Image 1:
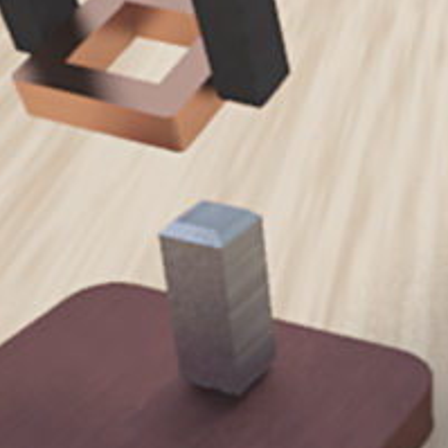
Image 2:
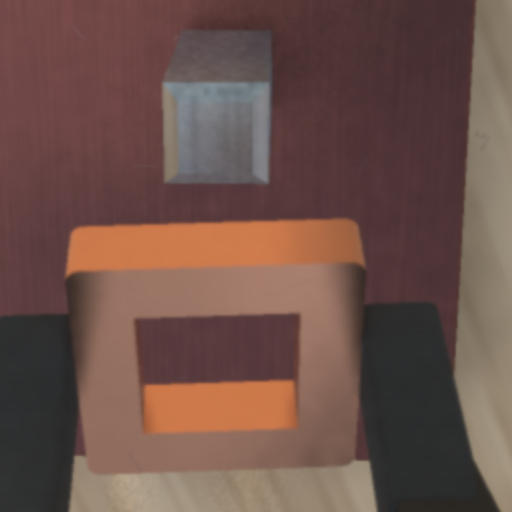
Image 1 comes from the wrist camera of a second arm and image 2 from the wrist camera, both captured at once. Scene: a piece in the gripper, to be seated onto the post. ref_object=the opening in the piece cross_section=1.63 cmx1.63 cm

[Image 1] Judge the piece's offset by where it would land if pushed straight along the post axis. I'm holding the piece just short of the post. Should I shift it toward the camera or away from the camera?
I should shift it away from the camera.

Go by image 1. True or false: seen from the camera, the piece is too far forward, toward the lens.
True

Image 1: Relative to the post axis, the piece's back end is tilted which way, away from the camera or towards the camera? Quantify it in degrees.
Towards, 16°

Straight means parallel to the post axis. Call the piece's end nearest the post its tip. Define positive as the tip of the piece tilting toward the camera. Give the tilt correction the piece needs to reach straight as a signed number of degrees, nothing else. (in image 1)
16

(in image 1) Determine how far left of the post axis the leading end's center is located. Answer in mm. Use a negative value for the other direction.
+6

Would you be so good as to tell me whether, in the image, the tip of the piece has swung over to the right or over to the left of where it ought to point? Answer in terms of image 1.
It has swung 8° over to the right.

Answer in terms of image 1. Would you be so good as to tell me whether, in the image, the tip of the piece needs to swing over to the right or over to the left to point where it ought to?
It needs to swing 8° over to the left.
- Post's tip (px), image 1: [209, 214]
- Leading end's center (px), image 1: [153, 77]
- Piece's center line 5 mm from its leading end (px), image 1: [144, 51]
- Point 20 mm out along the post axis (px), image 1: [195, 108]
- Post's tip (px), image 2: [215, 138]
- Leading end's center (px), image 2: [217, 327]
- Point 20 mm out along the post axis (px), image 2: [205, 190]
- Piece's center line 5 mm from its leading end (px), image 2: [218, 361]
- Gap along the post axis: 30 mm
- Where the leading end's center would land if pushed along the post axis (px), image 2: [229, 227]
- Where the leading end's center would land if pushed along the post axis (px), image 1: [178, 245]

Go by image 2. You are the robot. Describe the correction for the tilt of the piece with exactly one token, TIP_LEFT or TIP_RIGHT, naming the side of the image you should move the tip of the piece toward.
TIP_RIGHT

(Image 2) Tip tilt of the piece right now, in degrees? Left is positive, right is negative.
+6°

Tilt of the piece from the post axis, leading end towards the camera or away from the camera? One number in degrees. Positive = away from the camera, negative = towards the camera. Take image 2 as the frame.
-17
